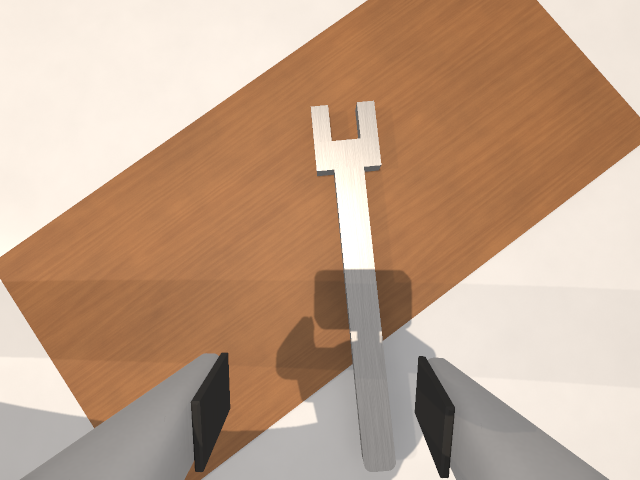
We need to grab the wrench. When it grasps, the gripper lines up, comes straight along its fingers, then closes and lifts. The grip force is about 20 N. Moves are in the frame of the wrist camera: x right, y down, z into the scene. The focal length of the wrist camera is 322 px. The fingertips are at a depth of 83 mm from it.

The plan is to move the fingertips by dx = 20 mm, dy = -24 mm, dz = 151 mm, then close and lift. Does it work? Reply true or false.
true

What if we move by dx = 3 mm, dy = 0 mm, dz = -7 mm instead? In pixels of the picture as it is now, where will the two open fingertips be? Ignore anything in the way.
(232, 393) and (436, 398)

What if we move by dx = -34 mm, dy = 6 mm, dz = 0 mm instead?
(96, 404) and (281, 408)

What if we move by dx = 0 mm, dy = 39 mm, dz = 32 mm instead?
(254, 451) and (389, 454)

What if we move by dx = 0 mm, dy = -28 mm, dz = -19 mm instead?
(203, 284) and (444, 287)

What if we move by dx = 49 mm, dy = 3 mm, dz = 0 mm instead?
(419, 391) and (607, 395)

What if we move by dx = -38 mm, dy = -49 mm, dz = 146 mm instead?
(233, 222) and (301, 223)

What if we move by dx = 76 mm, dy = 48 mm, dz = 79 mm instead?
(423, 407) and (519, 409)
